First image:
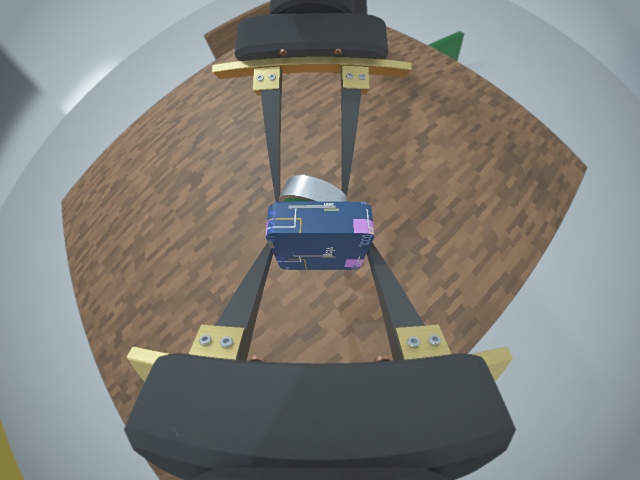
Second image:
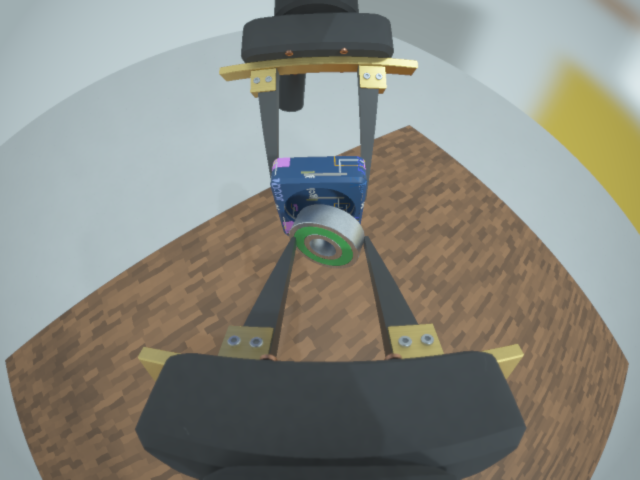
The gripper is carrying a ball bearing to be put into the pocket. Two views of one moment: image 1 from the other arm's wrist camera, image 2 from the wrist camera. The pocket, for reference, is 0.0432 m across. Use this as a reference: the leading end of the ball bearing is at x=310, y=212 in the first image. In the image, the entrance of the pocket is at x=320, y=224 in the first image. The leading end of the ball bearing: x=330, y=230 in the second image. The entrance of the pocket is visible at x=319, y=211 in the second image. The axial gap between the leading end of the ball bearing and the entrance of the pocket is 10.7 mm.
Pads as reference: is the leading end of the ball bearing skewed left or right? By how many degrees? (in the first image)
19 degrees left
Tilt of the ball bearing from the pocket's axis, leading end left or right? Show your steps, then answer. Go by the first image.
Leading end at x=310, y=212
10 mm back along its center line: x=315, y=198
If it were straight, that would be at x=310, y=198
The difference has a component of 5.1 px right
At about 1.57 px/mm, that's 5.1 / 1.57 = 3.2 mm
Its rear end leans asin(3.2 / 10) = 19° that way, so its leading end points left
Answer: left
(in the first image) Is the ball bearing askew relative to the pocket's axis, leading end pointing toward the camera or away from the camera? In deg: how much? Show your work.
Leading end at x=310, y=212
10 mm back along its center line: x=315, y=198
If it were straight, that would be at x=310, y=198
The difference has a component of 1.0 px toward the camera
At about 0.81 px/mm, that's 1.0 / 0.81 = 1.2 mm
Its rear end leans asin(1.2 / 10) = 7° that way, so its leading end points away from the camera
Answer: 7 degrees away
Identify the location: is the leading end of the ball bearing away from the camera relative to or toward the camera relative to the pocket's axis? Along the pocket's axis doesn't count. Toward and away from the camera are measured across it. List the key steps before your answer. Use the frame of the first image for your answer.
The first image: leading end at x=310, y=212, pocket at x=320, y=224
The second image: leading end at x=330, y=230, pocket at x=319, y=211
Let g be the gap along the axis, d the offset away from the first image's camera, and s the offset to the right in the first image
s ≈ -6.4 mm
In the first image it looks 7.6 mm out along the axis: 0.9 g - 0.44 d - 0.01 s = 7.6
In the second image it looks 11.1 mm out along the axis: 0.82 g + 0.57 d + 0.04 s = 11.1
Solving: g = 10.6 mm, d = 4.6 mm
Answer: away
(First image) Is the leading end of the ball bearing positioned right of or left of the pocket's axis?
left
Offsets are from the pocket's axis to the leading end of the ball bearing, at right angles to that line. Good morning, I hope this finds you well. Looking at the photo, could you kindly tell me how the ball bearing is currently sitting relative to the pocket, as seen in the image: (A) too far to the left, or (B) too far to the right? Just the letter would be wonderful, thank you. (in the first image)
A
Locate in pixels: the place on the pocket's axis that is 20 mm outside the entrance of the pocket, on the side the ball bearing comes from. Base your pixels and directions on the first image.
x=320, y=195
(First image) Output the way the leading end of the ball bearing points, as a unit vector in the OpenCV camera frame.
[-0.33, 0.91, -0.25]
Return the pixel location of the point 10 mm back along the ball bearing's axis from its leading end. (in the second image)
x=324, y=242
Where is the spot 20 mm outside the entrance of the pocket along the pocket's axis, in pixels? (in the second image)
x=319, y=240
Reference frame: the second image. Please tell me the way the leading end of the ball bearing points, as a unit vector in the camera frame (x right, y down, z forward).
[0.34, -0.77, 0.54]
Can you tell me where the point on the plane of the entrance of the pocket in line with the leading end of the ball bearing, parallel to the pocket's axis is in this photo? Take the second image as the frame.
x=330, y=215
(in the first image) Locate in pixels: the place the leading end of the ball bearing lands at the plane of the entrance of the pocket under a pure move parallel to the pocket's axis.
x=309, y=227
